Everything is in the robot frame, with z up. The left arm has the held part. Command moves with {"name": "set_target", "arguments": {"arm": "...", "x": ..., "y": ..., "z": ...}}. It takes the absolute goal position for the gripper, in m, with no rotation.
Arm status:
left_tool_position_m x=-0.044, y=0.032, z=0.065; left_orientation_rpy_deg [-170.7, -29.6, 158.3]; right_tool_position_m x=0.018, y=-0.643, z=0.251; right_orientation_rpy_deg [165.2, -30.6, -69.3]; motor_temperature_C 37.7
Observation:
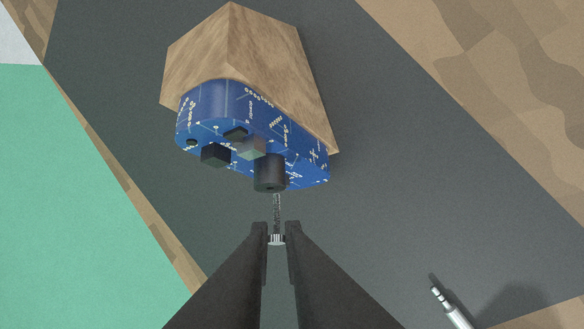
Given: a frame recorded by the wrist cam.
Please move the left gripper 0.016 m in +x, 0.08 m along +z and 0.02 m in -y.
{"name": "set_target", "arguments": {"arm": "left", "x": -0.028, "y": 0.012, "z": 0.145}}
